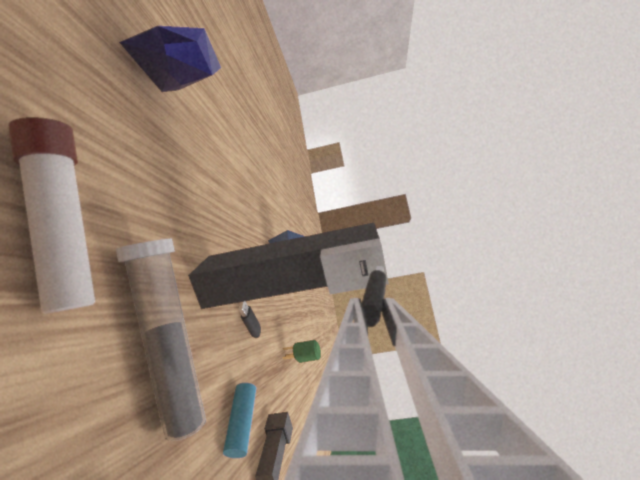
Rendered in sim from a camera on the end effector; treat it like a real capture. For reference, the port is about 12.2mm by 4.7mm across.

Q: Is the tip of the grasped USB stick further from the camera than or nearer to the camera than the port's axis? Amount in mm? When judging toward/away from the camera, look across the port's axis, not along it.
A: 3 mm nearer

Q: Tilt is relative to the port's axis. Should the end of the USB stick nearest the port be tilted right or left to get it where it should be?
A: left

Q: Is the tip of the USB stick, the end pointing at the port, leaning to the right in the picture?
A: Yes

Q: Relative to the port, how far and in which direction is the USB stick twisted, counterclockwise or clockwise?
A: It's twisted 13° clockwise.

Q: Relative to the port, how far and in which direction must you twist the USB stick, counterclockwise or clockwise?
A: Twist it 13° counterclockwise.

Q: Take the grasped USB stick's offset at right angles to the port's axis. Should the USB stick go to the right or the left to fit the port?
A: It should go to the left.

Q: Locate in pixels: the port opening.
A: [363, 268]

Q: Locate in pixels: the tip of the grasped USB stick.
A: [379, 274]

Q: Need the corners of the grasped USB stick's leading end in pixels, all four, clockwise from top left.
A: [376, 265], [383, 266], [382, 283], [375, 282]

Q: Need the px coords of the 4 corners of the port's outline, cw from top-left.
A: [358, 260], [365, 259], [368, 275], [362, 276]

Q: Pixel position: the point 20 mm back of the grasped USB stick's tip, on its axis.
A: [376, 289]

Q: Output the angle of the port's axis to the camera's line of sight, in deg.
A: 24

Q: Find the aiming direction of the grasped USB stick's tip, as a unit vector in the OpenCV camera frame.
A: [0.27, -0.34, 0.90]

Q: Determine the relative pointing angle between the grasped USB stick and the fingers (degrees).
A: 16

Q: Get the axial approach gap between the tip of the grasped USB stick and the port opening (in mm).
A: 20

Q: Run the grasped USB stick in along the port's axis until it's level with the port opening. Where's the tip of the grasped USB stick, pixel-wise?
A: [376, 262]

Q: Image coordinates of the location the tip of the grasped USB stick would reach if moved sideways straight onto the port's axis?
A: [365, 280]
